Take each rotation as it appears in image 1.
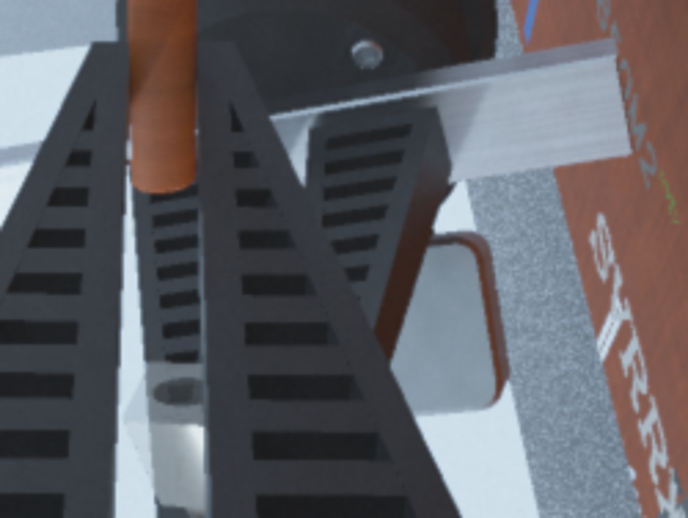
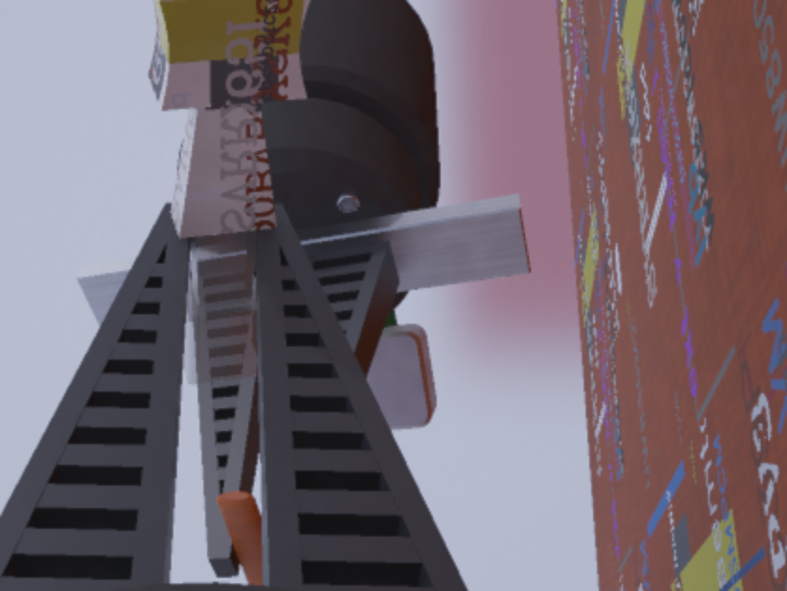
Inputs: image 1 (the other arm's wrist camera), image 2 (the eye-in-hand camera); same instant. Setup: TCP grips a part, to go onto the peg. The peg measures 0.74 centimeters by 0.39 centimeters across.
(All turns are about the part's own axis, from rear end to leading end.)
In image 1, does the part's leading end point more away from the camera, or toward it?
Toward
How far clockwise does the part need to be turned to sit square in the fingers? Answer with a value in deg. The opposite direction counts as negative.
-13
